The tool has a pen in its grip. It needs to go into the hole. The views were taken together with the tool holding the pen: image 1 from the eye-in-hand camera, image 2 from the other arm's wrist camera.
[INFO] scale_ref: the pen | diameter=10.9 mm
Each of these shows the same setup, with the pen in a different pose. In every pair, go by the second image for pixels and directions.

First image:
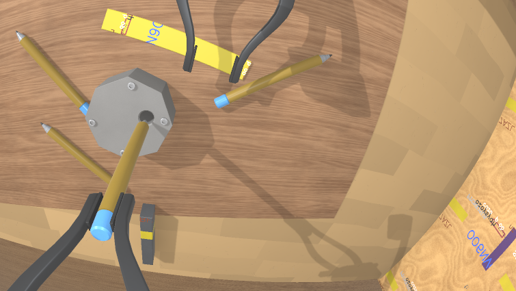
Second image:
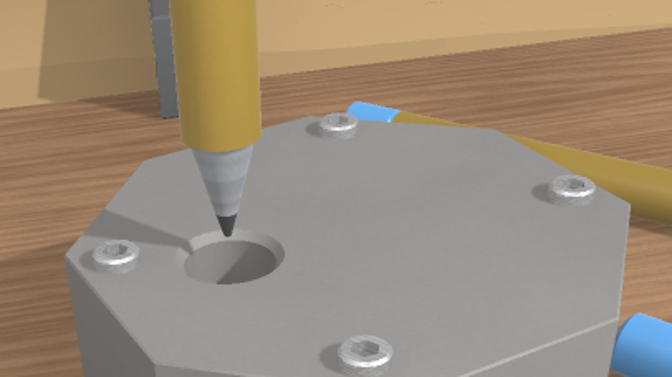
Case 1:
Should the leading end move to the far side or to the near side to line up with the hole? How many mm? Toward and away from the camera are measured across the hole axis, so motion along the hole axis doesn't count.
0.4 mm to the near side

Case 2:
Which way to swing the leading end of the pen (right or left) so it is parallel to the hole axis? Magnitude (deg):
0°

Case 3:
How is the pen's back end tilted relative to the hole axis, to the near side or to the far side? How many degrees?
0°
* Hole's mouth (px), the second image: (229, 255)
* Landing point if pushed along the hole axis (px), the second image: (229, 254)
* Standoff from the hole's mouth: 3.1 mm

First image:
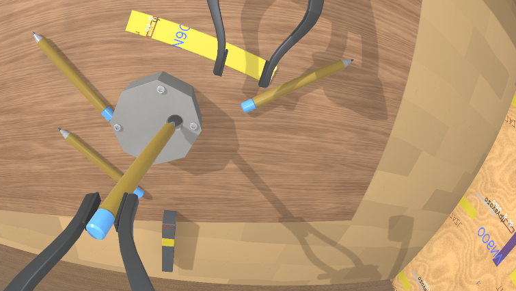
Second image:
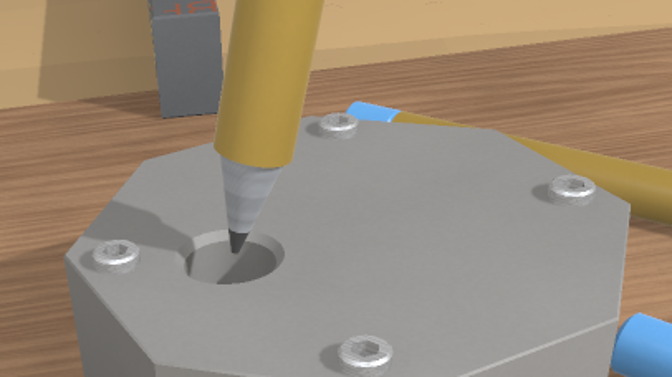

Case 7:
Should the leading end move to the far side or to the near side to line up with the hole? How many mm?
1.6 mm to the far side

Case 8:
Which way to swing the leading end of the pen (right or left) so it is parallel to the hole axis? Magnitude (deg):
13° right

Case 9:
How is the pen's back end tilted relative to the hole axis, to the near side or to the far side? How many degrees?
3° to the far side
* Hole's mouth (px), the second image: (229, 255)
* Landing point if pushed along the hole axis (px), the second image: (235, 260)
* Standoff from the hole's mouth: 1.4 mm
